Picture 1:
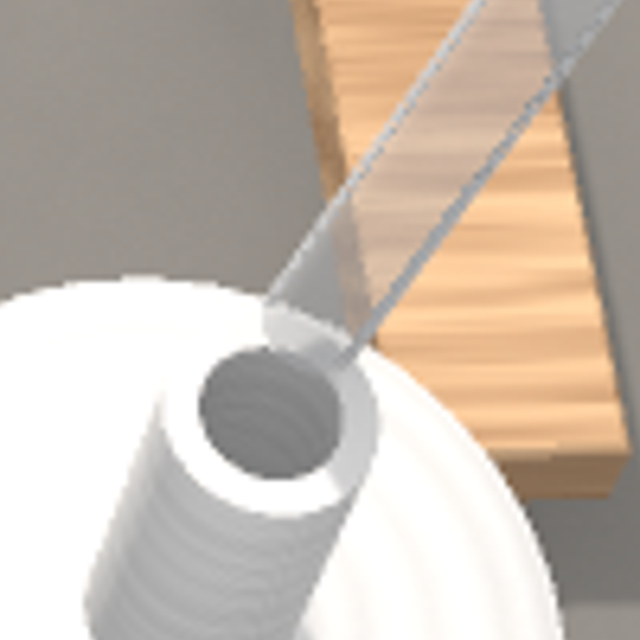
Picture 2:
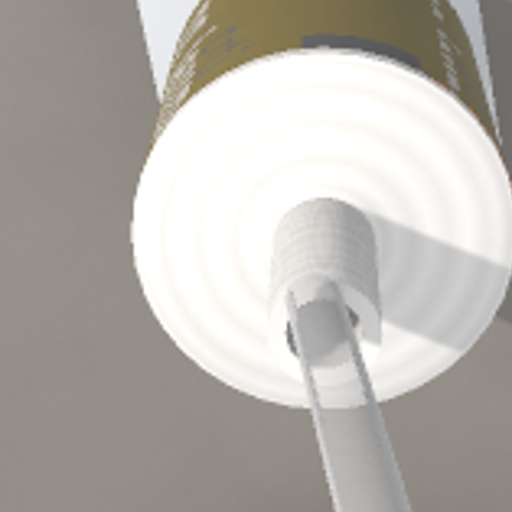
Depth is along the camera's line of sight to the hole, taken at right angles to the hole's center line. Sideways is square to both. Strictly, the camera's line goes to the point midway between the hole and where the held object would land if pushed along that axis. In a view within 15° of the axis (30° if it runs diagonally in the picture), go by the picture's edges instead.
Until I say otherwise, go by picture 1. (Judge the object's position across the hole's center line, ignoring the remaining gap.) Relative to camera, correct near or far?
Near

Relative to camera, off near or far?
Far

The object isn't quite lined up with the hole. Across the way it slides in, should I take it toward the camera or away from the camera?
toward

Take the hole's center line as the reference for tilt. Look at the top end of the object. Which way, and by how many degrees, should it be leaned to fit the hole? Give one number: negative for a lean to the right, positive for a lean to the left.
+6°
